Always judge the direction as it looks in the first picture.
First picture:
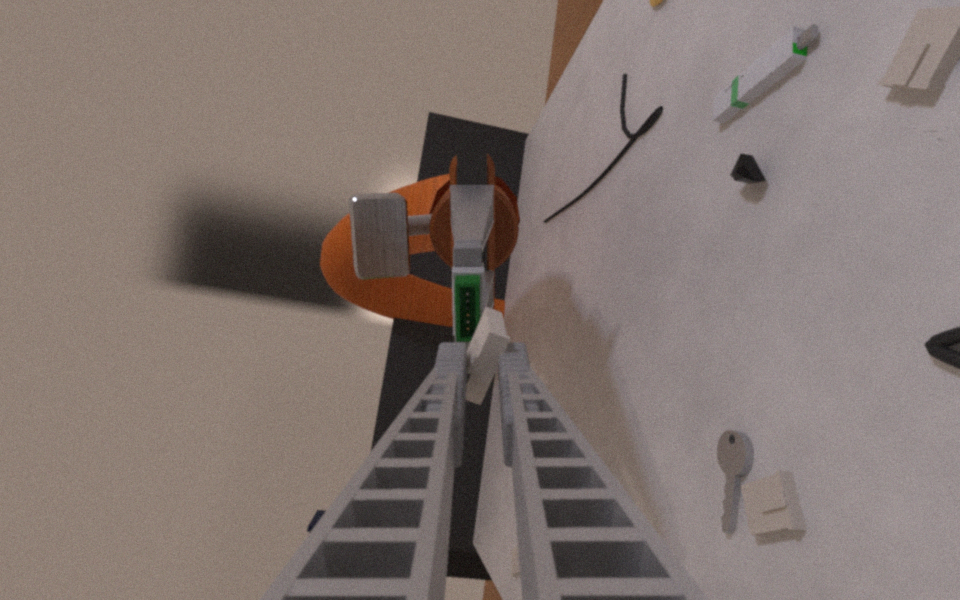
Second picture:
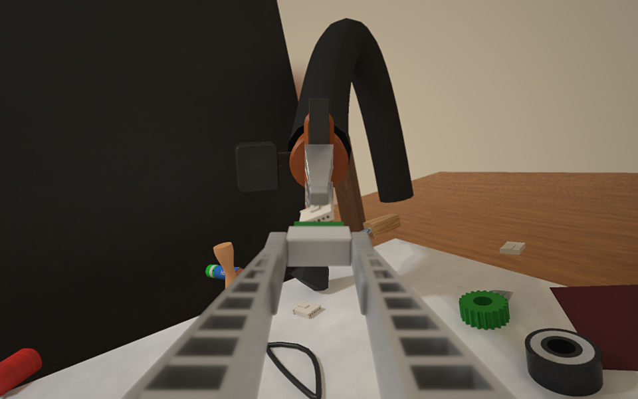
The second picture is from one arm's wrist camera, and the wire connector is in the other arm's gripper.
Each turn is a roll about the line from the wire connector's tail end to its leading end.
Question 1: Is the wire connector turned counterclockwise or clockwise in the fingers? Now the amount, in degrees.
Clockwise, 22 degrees
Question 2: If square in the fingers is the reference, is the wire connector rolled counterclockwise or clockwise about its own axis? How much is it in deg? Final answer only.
Clockwise, 22 degrees
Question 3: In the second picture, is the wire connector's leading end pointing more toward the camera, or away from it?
Toward
